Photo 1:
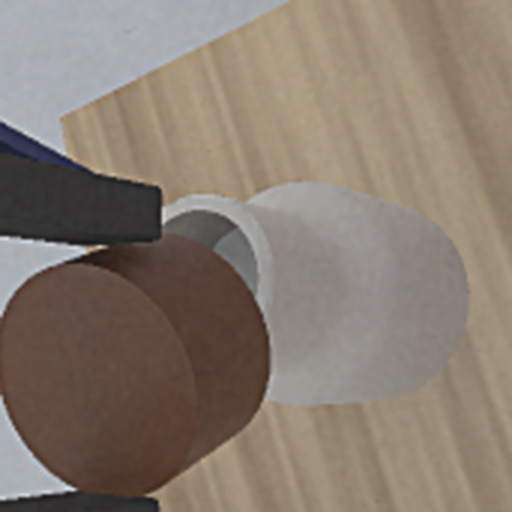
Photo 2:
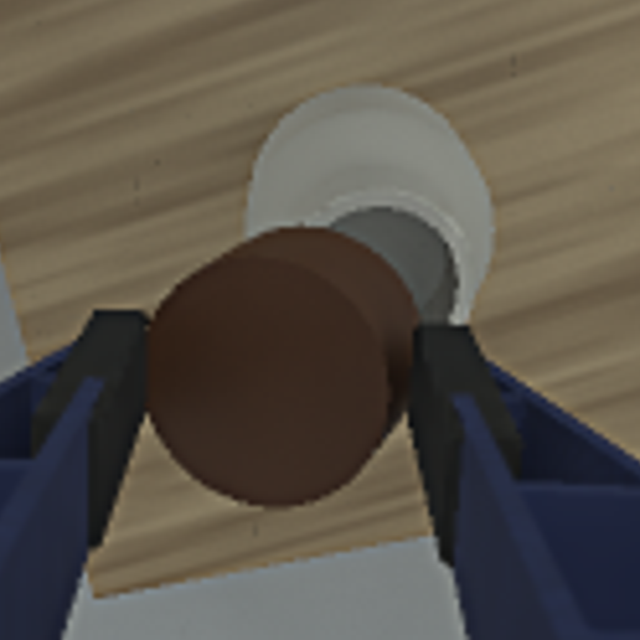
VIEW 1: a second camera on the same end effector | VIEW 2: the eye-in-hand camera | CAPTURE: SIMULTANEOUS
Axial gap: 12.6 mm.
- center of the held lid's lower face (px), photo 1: [170, 342]
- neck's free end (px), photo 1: [194, 281]
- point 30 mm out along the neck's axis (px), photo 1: [56, 266]
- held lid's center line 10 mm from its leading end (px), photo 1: [126, 365]
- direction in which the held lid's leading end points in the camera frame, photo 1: [0.60, -0.29, 0.75]
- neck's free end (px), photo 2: [378, 285]
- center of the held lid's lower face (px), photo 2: [308, 343]
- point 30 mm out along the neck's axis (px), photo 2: [391, 351]
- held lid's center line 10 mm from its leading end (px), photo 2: [282, 366]
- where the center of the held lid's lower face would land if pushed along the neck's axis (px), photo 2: [307, 316]
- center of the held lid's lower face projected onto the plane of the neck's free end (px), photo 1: [221, 344]
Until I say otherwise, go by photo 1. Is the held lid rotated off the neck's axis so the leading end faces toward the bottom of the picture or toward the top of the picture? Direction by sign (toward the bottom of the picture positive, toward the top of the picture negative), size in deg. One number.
-17
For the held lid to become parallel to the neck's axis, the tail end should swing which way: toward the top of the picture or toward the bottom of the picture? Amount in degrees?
17° up
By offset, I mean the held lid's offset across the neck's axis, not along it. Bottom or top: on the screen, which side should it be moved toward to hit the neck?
top
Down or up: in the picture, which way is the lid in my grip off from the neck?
down
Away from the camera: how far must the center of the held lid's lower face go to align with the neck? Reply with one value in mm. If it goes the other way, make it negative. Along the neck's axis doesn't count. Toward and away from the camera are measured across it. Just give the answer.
5.1
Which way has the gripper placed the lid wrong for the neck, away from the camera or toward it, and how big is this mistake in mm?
Toward the camera, 5.1 mm.
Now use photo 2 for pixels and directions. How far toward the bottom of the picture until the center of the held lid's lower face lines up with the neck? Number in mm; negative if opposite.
-4.1
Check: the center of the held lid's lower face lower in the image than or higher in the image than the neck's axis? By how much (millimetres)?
4.1 mm lower
